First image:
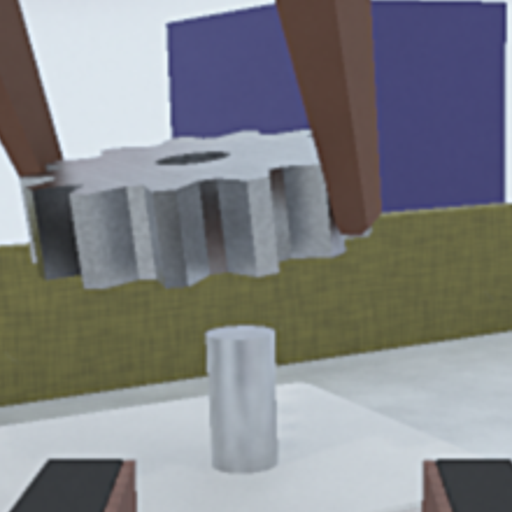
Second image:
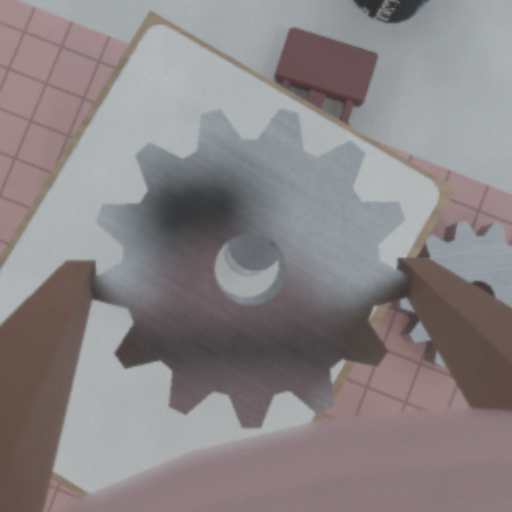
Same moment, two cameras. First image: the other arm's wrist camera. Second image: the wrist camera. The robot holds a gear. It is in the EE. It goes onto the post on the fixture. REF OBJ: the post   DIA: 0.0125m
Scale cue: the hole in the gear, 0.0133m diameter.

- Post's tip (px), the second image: (255,243)
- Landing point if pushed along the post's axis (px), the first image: (206,337)
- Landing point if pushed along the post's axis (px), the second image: (241,269)
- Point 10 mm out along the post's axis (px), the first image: (238,278)
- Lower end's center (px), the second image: (246,264)
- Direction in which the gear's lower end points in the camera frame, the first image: [0.10, 0.95, 0.29]

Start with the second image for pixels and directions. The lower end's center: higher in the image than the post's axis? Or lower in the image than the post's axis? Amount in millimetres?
5.9 mm lower

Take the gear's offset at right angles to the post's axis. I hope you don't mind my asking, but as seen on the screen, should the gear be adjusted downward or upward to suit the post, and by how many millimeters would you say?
Upward, 5.9 mm
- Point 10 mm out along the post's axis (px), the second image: (259,239)
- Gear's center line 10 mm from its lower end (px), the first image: (196,187)
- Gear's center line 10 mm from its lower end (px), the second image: (249,267)
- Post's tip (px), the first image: (240,332)
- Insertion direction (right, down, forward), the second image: [0.00, 0.06, 1.00]

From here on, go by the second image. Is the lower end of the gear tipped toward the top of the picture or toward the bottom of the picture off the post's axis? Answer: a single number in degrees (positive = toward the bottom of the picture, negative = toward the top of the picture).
-7

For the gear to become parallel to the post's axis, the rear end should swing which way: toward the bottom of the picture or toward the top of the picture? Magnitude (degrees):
7 deg up
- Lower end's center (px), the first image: (202,242)
